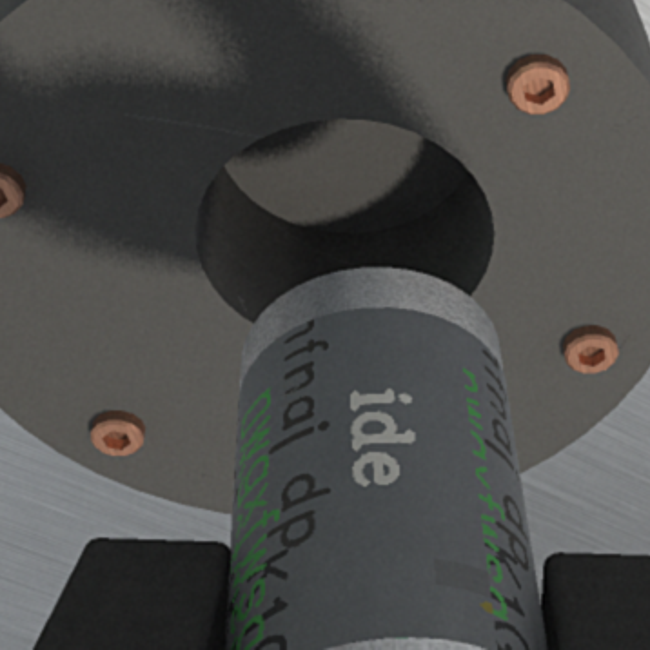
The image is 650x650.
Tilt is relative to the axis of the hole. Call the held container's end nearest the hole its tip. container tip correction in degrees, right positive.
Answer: 2

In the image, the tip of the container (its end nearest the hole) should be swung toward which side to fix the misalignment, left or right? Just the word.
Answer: right

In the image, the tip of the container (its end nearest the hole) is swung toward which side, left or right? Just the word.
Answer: left

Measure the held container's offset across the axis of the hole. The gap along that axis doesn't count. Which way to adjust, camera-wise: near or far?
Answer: Far.

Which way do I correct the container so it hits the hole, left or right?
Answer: left
